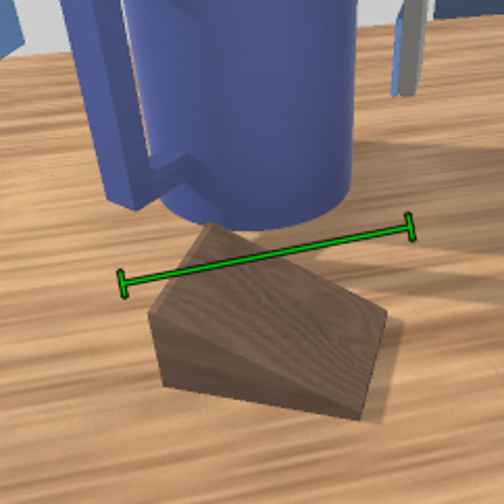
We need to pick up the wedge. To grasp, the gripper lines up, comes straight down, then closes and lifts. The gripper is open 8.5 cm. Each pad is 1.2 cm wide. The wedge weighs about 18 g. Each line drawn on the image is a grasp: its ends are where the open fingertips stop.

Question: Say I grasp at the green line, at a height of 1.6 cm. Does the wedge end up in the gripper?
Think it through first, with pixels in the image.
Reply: Open fingertips: (122, 283) and (410, 226)
Way in: clear.
The fingers overlap it by 0.9 cm from their tips.
They meet a corner or a slope.
That's too steep for friction to hold.
Answer: No.
